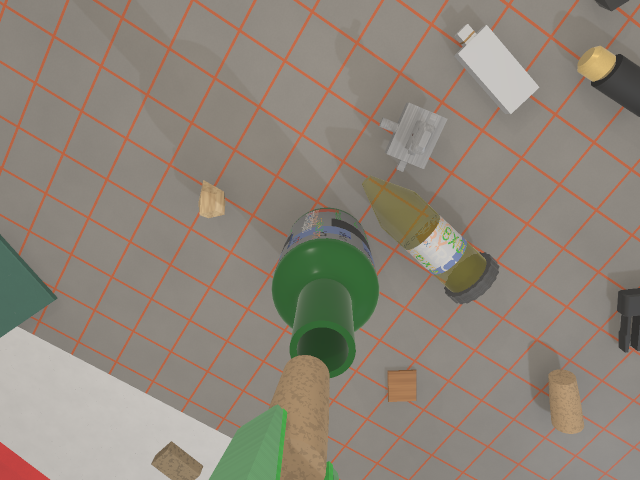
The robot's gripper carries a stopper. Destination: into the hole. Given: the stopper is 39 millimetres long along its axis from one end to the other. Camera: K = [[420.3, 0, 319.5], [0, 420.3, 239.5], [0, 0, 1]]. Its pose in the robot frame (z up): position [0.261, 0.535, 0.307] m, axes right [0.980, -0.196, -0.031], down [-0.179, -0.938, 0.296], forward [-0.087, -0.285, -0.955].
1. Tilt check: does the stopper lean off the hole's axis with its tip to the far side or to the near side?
Near side
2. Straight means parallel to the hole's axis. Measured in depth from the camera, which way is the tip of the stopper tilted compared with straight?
Toward the camera
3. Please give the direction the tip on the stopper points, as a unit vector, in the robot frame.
[0.07, 0.03, -1.00]
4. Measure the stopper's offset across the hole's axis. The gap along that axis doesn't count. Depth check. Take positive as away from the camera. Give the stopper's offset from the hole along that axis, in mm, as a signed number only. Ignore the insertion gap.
+4.3
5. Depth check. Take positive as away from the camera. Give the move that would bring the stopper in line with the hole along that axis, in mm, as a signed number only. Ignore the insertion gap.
-4.3
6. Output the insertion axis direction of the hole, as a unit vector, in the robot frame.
[0.00, 0.00, -1.00]
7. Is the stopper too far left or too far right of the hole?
left
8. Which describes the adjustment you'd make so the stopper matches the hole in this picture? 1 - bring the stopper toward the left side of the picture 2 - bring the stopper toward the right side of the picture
2
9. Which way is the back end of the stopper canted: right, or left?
It's canted left.
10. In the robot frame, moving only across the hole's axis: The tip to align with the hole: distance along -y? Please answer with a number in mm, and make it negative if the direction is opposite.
-2.8
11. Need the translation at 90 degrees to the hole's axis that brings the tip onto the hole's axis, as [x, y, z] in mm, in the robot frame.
[6.1, 2.8, 0.0]
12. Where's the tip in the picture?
(306, 374)
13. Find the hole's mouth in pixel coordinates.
(322, 350)
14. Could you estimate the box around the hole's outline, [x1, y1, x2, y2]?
[296, 327, 348, 372]
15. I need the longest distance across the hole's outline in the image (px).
52
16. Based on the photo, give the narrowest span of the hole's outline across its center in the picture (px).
45
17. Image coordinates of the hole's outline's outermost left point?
(296, 348)
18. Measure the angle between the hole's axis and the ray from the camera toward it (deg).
32
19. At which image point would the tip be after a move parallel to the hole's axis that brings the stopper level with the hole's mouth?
(308, 359)
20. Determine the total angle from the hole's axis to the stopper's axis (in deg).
4
